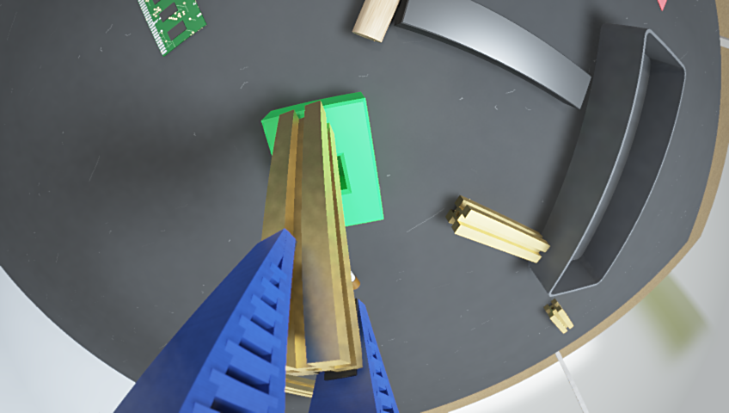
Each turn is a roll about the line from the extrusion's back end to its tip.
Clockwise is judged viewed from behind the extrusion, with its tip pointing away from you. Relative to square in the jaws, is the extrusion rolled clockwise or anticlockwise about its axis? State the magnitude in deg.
clockwise, 17 deg
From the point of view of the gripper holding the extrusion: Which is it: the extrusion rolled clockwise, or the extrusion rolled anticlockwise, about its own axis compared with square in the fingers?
clockwise
